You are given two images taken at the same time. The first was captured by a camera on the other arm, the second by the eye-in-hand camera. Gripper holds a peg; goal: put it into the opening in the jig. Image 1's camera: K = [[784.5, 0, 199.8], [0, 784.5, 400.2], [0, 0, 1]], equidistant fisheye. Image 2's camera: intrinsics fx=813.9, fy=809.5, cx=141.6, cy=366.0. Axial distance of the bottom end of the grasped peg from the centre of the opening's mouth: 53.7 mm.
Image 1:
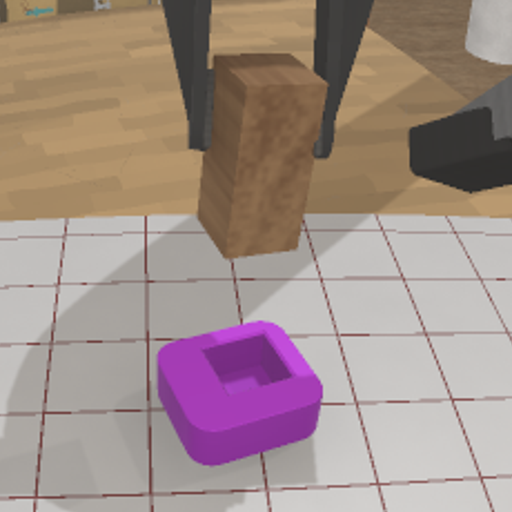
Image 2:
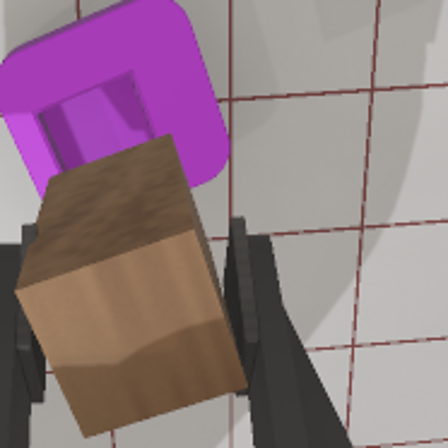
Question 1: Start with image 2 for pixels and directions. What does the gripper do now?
Swing the peg's back end 4 deg right, pivoting on its tip. Shift the peg 3.2 mm left and 3.4 mm up in the image. Then push it straight in.
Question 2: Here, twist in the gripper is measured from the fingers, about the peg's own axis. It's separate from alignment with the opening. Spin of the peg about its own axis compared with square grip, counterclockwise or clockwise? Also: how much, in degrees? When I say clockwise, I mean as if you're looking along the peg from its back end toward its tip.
18 deg counterclockwise
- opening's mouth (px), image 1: [247, 361]
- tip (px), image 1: [246, 233]
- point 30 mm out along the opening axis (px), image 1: [252, 296]
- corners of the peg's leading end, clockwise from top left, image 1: [196, 218], [265, 210], [297, 250], [224, 259]
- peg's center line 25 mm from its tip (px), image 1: [255, 166]
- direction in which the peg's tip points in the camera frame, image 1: [-0.09, 0.71, 0.70]
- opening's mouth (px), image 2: [103, 142]
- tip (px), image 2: [131, 213]
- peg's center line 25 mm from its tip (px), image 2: [133, 257]
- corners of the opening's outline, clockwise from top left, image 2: [36, 114], [130, 74], [166, 169], [77, 206]
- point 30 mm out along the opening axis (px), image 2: [109, 169]
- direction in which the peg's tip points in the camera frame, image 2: [-0.02, -0.47, 0.88]
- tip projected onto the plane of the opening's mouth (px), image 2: [115, 155]
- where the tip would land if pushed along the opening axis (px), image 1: [238, 354]
